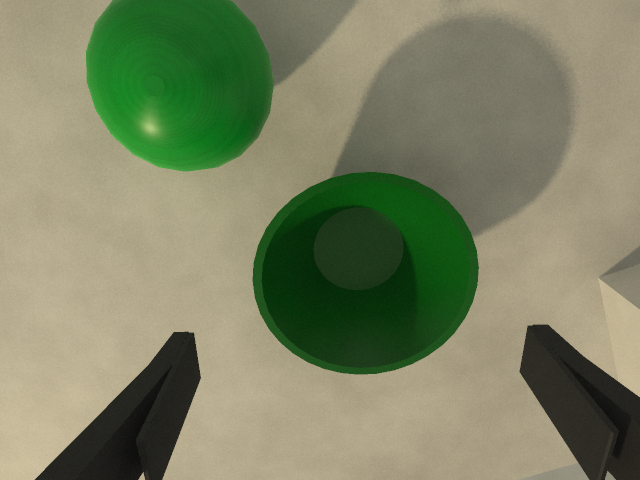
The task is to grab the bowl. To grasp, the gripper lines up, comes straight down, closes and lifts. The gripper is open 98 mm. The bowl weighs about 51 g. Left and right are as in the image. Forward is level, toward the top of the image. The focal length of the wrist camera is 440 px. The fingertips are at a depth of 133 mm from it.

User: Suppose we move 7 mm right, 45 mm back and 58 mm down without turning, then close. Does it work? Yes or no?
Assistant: No

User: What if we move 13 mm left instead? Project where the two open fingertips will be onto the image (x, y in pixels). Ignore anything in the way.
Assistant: [153, 355] and [478, 348]

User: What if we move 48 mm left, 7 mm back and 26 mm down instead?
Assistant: [87, 327] and [356, 321]

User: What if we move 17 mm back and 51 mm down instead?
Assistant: [232, 314] and [464, 309]

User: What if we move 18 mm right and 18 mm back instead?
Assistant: [259, 402] and [570, 396]

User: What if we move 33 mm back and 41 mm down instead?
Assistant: [231, 359] and [467, 355]

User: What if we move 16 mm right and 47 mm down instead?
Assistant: [267, 283] and [513, 278]
